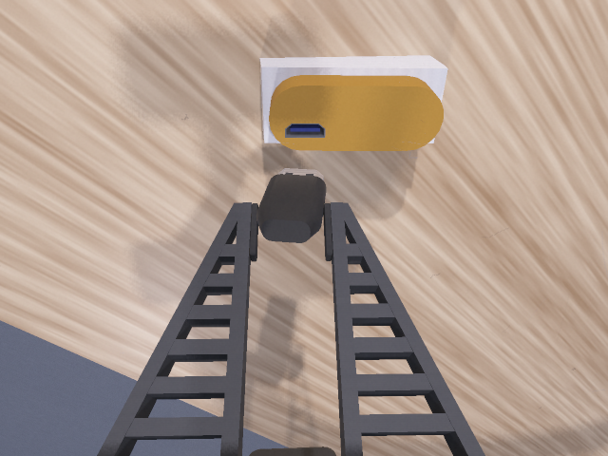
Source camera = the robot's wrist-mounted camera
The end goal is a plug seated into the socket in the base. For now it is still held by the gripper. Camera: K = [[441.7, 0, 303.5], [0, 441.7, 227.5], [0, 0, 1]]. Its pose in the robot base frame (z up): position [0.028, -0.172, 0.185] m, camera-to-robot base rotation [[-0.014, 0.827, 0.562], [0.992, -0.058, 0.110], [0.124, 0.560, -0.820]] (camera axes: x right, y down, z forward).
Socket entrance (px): (305, 130)
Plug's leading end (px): (300, 175)
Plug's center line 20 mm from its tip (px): (292, 205)
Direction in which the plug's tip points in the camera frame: [0.10, -0.50, 0.86]
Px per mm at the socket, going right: 2.7
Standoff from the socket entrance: 35.9 mm
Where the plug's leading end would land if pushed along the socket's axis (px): (299, 131)
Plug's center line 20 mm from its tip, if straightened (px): (302, 209)
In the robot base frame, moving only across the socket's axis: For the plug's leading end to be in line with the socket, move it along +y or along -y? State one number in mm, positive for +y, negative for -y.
2.3
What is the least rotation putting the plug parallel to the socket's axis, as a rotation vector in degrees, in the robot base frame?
[-7, 4, 0]
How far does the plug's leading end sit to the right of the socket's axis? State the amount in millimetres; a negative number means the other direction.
-2.4
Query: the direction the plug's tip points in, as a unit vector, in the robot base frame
[0.07, 0.22, -0.97]
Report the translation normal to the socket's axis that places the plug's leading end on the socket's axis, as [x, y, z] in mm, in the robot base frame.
[-0.1, 2.3, 0.2]
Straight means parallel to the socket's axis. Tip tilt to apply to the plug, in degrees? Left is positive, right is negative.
+7.1°
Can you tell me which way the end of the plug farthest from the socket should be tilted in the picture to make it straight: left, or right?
Right
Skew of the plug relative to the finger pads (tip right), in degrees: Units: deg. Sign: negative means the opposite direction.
7.4
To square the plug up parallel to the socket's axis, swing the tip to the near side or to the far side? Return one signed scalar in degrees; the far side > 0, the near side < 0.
-4.3
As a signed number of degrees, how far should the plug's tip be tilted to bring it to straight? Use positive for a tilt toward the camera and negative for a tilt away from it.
+4.3°
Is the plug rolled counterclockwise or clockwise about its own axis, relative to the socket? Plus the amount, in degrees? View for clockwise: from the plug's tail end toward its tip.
0.0 deg
